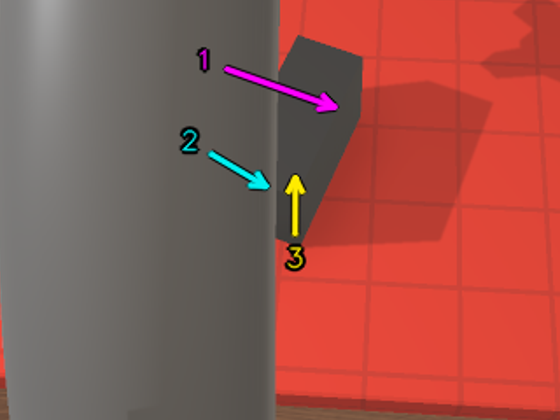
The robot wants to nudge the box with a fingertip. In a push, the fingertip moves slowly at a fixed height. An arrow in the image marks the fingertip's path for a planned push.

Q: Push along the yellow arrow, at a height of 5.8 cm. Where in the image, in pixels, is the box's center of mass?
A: (298, 141)

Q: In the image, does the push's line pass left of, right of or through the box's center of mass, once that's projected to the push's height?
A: Through it

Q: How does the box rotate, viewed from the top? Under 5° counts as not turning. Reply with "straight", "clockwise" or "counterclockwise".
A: straight
